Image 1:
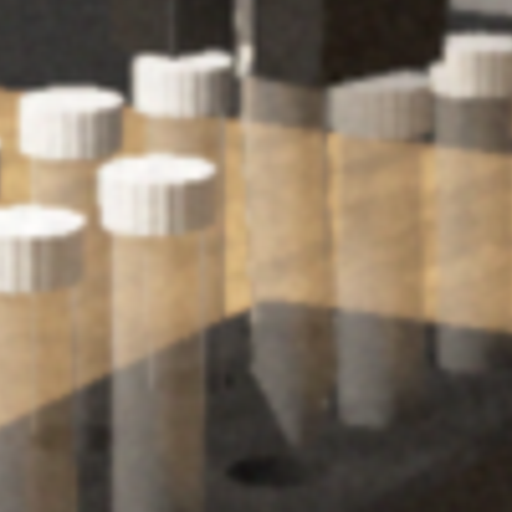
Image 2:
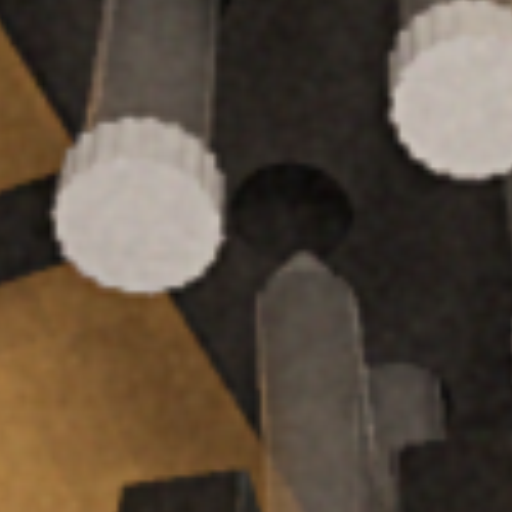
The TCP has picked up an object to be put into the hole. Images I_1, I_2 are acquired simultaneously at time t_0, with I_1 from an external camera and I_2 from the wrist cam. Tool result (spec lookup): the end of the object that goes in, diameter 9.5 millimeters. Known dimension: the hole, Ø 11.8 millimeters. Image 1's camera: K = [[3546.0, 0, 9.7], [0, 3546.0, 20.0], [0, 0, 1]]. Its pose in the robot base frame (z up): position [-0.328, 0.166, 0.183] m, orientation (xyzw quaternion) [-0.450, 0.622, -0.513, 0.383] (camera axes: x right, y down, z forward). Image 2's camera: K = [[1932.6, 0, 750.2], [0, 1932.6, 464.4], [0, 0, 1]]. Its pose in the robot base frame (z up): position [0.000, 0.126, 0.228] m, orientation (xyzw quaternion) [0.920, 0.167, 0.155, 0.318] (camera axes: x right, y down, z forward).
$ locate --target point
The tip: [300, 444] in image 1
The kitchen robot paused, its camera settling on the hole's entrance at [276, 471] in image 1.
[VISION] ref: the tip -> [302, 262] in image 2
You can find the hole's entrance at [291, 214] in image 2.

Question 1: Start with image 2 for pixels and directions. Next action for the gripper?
Swing the object's back end 3 degrees left, pivoting on its tip. Shift the object 1.0 mm left and 4.1 mm to the near side. Then guide it straight in.

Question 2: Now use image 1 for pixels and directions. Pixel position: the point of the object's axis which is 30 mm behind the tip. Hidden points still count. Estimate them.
[287, 184]

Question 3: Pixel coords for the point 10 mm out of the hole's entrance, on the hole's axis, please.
[276, 385]

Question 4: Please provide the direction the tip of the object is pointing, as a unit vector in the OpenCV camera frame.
[0.06, 0.99, 0.16]

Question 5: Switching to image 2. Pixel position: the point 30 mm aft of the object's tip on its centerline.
[319, 446]

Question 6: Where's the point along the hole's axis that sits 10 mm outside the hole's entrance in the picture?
[291, 271]

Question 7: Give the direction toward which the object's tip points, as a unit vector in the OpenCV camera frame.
[-0.23, -0.62, 0.75]

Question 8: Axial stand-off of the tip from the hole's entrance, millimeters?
2.3 mm

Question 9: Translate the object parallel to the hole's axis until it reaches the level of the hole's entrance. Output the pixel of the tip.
[301, 249]

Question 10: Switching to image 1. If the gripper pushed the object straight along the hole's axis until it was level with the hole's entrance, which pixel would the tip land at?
[300, 463]

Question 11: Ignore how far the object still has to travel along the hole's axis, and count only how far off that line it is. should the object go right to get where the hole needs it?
no

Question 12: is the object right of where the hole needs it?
yes
